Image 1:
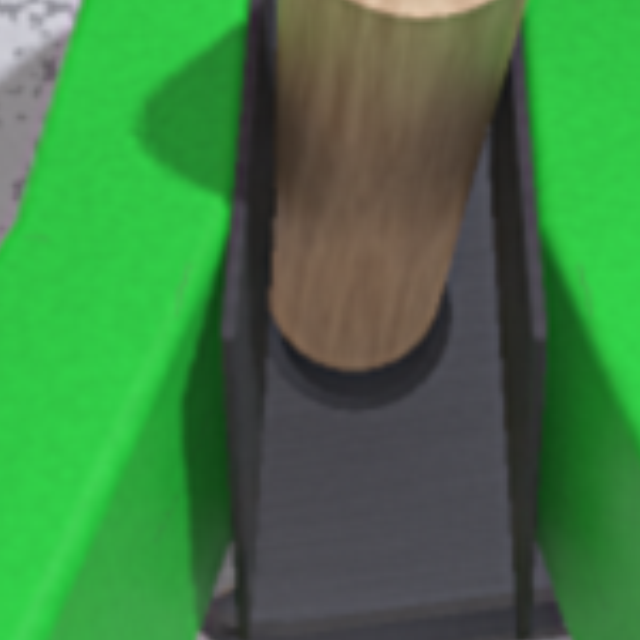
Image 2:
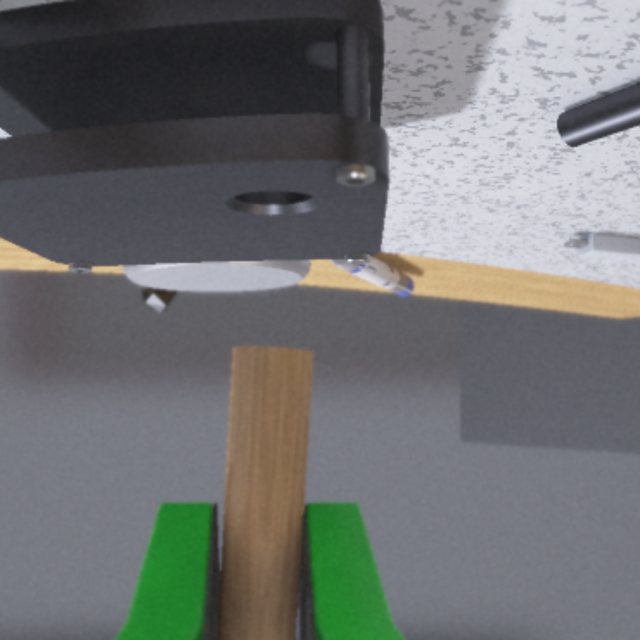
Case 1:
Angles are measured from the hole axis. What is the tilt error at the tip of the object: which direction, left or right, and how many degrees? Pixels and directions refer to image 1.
Left, 3°
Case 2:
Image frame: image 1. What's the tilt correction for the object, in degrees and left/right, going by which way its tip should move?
3° right
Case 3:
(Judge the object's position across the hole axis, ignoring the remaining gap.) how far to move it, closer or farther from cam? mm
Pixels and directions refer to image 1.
farther, 5 mm
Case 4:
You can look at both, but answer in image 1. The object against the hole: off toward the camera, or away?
toward the camera
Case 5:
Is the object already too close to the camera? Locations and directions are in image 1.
Yes
